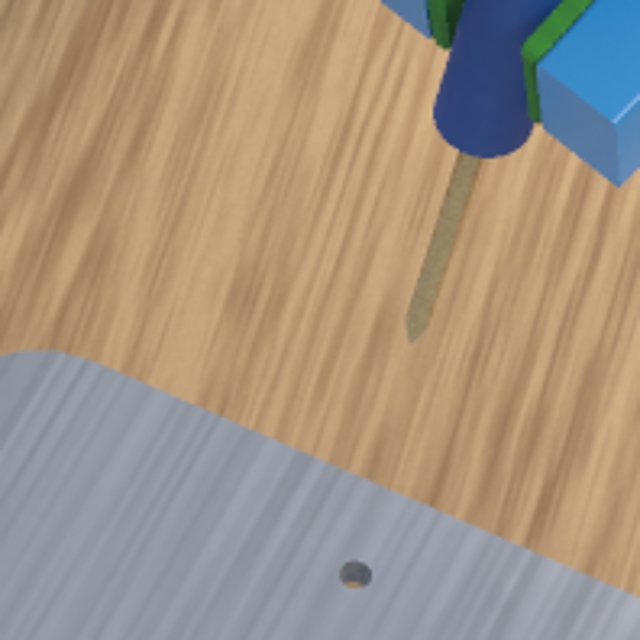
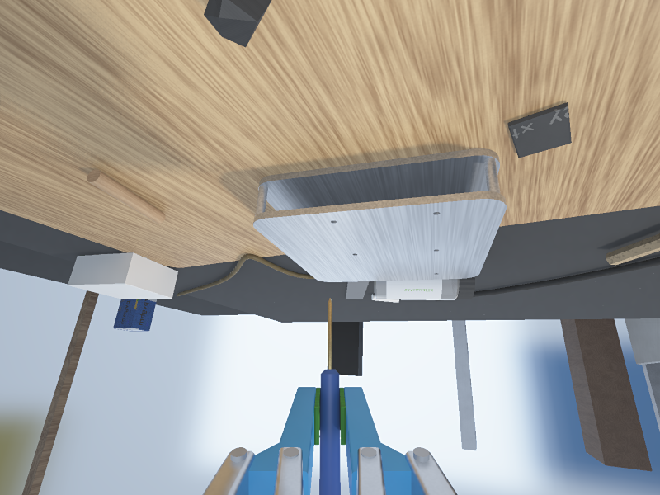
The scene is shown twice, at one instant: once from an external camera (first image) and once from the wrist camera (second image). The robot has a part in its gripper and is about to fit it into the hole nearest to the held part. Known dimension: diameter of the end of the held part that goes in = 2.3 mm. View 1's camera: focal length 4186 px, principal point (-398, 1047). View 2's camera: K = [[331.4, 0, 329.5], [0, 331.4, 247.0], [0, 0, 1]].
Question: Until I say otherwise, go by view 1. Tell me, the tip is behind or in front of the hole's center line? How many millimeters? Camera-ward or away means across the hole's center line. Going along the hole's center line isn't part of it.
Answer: In front, 0.2 mm
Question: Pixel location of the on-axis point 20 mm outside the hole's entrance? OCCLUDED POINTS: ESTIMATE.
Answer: (381, 464)
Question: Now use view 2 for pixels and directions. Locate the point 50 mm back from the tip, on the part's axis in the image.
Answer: (329, 412)
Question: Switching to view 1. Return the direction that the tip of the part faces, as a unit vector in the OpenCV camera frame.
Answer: [0.00, 0.40, 0.92]
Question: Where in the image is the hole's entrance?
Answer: (355, 574)
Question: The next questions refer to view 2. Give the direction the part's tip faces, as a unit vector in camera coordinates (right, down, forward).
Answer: [0.00, -0.93, 0.36]
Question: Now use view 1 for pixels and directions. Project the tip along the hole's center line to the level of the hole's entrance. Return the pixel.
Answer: (354, 576)
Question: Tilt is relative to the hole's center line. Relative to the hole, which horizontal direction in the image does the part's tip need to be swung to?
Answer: Right
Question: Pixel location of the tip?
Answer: (410, 342)
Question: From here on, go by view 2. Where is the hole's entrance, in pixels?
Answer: (333, 221)
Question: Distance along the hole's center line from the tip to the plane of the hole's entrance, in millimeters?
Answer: 40.4 mm
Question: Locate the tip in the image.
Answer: (329, 297)
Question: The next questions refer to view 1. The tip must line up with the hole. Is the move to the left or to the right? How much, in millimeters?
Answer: 0.0 mm
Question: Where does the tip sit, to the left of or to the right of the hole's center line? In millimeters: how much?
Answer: 0.0 mm
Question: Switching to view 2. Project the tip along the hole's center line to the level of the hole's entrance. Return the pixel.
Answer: (333, 222)
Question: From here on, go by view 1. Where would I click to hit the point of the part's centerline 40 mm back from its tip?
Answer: (497, 75)
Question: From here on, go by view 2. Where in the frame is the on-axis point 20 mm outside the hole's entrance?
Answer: (331, 257)
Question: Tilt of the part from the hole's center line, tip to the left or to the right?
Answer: Left
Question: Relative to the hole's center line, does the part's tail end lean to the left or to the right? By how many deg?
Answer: Right, 3 degrees
